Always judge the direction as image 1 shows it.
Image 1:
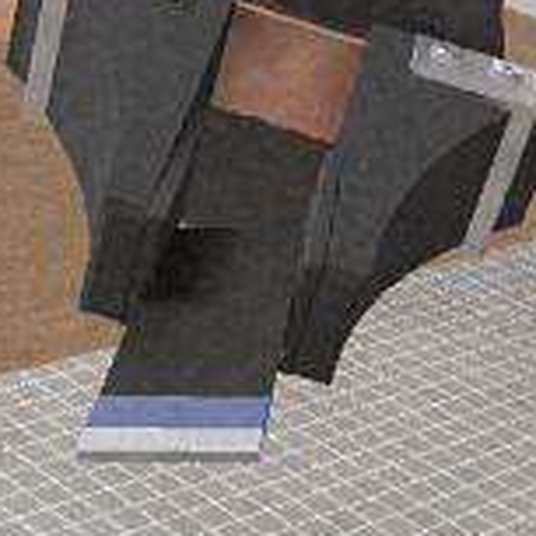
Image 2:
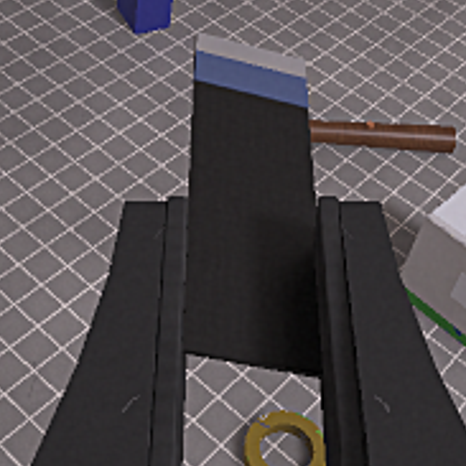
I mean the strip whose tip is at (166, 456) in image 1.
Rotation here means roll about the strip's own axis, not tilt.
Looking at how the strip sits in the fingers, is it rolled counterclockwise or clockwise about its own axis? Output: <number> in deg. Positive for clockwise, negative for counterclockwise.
-18
